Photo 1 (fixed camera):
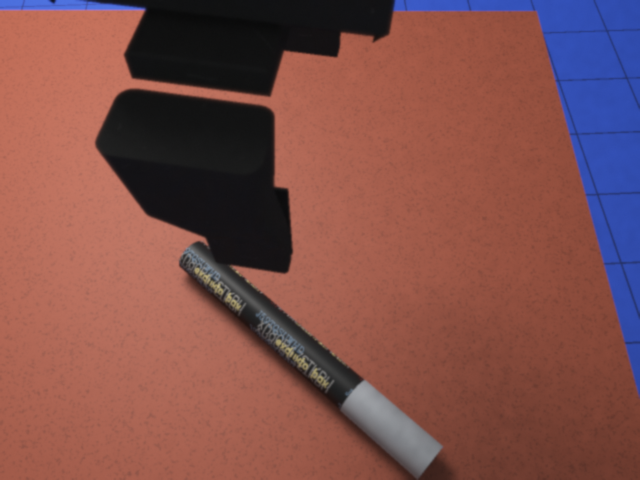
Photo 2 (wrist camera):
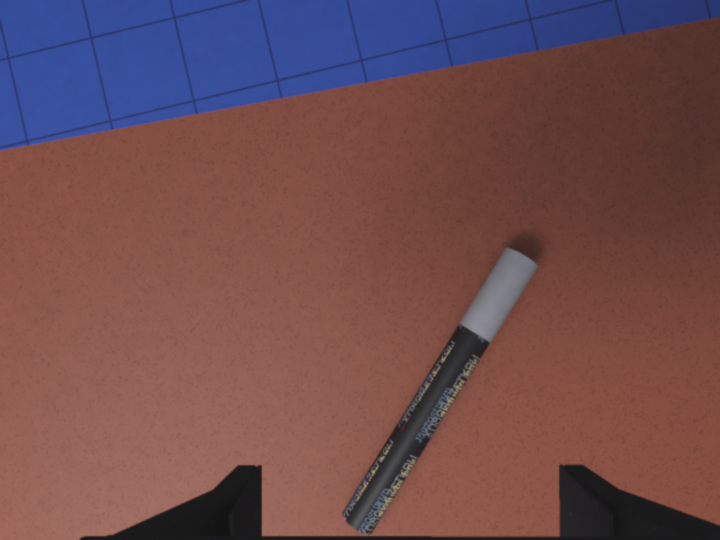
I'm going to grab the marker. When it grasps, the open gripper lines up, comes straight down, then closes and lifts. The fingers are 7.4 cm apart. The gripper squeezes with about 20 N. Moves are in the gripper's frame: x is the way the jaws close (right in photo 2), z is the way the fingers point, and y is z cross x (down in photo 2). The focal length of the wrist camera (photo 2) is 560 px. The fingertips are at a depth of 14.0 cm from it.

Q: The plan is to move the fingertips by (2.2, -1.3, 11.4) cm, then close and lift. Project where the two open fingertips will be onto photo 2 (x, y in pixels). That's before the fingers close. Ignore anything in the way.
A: (357, 374) and (520, 374)

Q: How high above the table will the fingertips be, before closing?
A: 0.6 cm

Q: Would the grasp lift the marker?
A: Yes.
